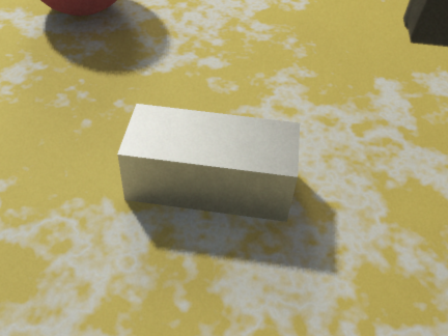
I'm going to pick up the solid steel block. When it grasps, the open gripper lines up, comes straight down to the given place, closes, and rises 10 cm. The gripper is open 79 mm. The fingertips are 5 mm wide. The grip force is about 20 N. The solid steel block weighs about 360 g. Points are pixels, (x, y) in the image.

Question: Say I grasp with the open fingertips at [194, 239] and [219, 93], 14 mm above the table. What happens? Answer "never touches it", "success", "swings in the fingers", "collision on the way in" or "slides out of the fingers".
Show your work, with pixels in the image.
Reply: Way in: clear.
The fingers overlap it by 12 mm from their tips.
Width at the pads: 28 mm
Once gripped, the pads press on it head-on.
Weight: about 360 g
Center of mass: [210, 162], 1 mm horizontally from the middle of where it's gripped
The pads can hold that.
Answer: success
